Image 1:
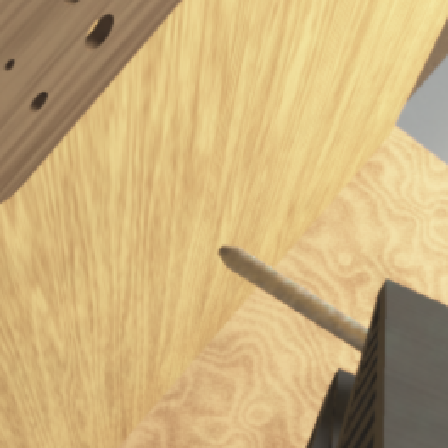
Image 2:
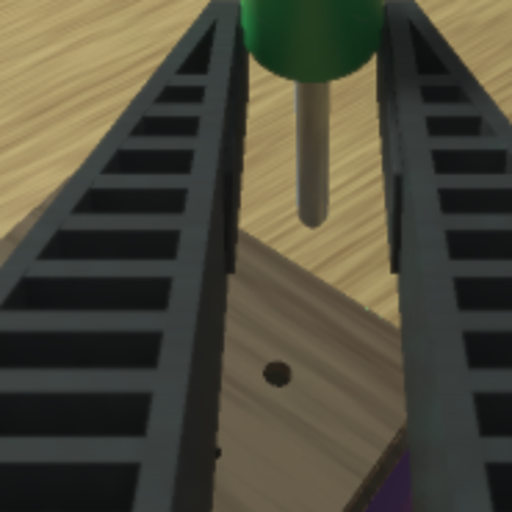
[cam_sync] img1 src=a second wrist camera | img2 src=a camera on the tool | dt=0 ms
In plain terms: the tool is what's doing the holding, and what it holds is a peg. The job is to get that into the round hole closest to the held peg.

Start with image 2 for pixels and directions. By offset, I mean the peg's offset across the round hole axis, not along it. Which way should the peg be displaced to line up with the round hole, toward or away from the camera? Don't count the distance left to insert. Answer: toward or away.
away
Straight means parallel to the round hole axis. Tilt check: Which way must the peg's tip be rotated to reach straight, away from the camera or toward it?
The tip must be rotated 6° toward the camera.
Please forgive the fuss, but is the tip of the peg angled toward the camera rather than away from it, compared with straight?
No
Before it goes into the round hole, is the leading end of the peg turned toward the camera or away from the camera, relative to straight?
away
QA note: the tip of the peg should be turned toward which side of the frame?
Left
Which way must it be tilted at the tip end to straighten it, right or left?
left
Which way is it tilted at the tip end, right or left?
right
